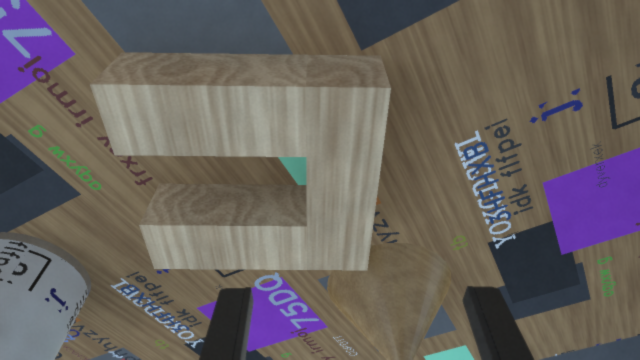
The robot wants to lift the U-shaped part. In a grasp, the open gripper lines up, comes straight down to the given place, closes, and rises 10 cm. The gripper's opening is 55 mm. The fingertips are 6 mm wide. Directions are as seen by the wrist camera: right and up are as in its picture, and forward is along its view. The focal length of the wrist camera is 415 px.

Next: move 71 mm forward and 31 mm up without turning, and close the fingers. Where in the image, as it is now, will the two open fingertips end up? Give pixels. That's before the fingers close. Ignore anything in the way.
[279, 177] and [406, 176]

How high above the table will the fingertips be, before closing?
12 mm

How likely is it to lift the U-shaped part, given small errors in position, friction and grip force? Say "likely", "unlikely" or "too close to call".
likely

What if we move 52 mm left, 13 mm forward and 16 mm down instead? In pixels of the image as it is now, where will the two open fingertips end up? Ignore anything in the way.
[83, 335] and [271, 334]

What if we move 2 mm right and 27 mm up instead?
[261, 190] and [472, 189]
